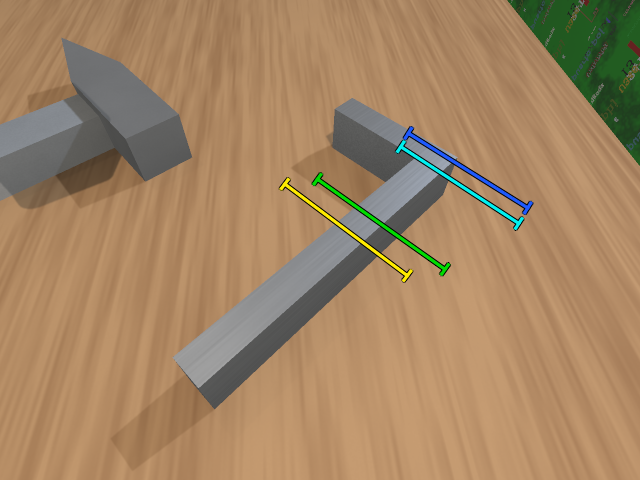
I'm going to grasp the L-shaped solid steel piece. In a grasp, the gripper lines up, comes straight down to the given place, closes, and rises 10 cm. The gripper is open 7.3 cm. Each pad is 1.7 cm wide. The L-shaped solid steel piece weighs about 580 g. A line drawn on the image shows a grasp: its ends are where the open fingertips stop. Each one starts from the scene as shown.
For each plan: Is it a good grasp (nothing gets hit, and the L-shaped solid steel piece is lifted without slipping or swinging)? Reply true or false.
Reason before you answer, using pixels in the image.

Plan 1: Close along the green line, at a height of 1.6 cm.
Open fingertips: [317, 179] and [445, 269]
Way in: clear.
The fingers overlap it by 1.0 cm from their tips.
Width at the pads: 1.3 cm
Once gripped, the pads press on it head-on.
Weight: about 580 g
Center of mass: [351, 223], 1.1 cm horizontally from the middle of where it's gripped
The pads can hold that.
Answer: true

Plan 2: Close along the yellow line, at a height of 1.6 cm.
Open fingertips: [284, 184] and [407, 275]
Way in: clear.
The fingers overlap it by 1.1 cm from their tips.
Width at the pads: 1.3 cm
Once gripped, the pads press on it head-on.
Weight: about 580 g
Center of mass: [351, 223], 1.0 cm horizontally from the middle of where it's gripped
The pads can hold that.
Answer: true
